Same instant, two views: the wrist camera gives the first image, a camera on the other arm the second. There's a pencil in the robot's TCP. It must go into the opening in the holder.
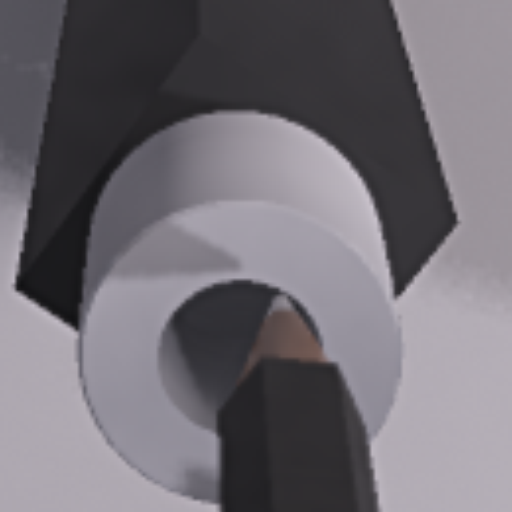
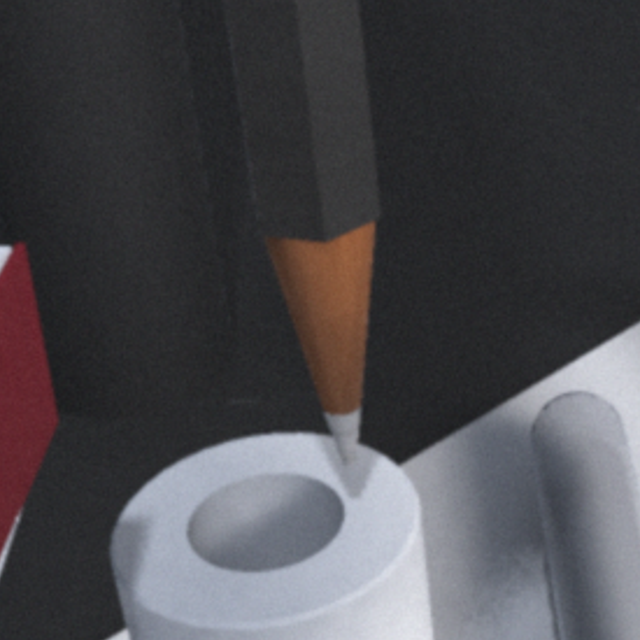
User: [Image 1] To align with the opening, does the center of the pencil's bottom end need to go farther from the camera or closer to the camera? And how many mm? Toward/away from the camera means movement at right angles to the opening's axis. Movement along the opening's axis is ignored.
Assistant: 7.2 mm farther
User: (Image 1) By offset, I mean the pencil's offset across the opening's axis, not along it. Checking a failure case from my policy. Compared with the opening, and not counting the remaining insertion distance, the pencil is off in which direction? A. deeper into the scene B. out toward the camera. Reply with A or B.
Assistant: B
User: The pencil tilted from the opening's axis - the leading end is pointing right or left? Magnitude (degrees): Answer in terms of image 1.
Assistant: 0 degrees
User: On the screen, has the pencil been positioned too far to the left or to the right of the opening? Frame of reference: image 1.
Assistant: It has been positioned too far to the right.
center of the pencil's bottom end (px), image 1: (280, 300)
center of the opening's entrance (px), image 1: (240, 359)
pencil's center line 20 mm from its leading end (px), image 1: (289, 397)
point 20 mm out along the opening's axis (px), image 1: (245, 457)
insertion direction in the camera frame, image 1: [-0.04, -0.48, 0.88]
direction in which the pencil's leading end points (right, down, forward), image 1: [-0.04, -0.48, 0.88]
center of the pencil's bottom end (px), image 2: (349, 463)
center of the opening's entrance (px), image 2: (266, 520)
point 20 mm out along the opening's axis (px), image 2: (234, 327)
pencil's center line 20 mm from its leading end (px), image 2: (323, 259)
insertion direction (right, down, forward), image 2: [0.05, 0.85, 0.53]
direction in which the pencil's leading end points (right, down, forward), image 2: [0.05, 0.85, 0.53]
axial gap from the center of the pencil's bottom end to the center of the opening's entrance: 6.2 mm
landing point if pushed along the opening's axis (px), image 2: (356, 520)
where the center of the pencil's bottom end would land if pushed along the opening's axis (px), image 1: (278, 274)
